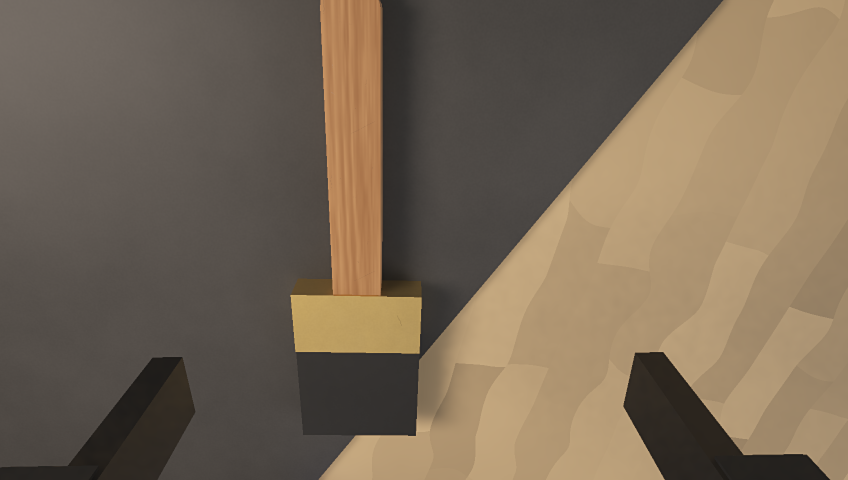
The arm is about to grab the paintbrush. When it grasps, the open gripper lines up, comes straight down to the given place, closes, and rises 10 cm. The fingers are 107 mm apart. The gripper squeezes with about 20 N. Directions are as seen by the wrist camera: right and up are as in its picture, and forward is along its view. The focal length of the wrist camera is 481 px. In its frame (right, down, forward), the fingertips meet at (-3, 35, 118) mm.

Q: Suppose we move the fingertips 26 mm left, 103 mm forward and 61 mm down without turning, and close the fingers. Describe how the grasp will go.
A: The fingers miss it, and close on air.

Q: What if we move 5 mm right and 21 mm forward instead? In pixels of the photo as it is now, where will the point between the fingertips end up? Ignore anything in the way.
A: (432, 359)

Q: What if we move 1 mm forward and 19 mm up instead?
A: (411, 301)

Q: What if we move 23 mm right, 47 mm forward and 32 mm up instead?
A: (483, 246)

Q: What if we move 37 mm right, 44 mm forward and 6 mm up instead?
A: (523, 325)

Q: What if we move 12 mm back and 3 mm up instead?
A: (410, 384)

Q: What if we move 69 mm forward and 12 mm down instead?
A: (416, 360)

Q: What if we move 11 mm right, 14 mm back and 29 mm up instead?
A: (459, 266)
